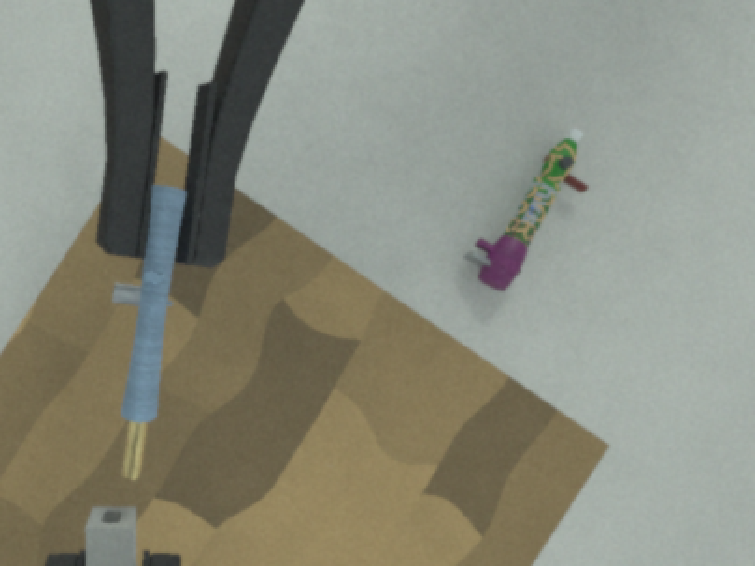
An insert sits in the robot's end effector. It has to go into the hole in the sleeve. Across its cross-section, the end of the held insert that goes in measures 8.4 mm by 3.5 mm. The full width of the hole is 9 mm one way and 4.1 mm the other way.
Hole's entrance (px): (111, 516)
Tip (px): (131, 473)
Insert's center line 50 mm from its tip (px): (163, 226)
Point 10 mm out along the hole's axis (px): (111, 470)
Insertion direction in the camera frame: [0.00, 0.99, 0.16]
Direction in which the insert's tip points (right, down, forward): [-0.13, 0.98, 0.14]
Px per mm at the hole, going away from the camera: 1.4
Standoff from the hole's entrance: 10.8 mm
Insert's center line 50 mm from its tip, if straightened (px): (128, 224)
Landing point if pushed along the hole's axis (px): (131, 524)
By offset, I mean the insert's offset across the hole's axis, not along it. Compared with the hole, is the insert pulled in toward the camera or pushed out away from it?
Pulled in
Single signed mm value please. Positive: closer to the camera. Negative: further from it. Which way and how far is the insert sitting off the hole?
5.7
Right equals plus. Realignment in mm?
-4.1 mm
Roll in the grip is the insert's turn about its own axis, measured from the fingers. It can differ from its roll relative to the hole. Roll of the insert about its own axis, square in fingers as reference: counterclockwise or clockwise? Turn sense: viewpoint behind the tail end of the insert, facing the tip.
Clockwise
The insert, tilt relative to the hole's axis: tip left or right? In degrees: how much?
Left, 8°
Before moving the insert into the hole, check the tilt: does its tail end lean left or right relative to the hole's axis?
Right
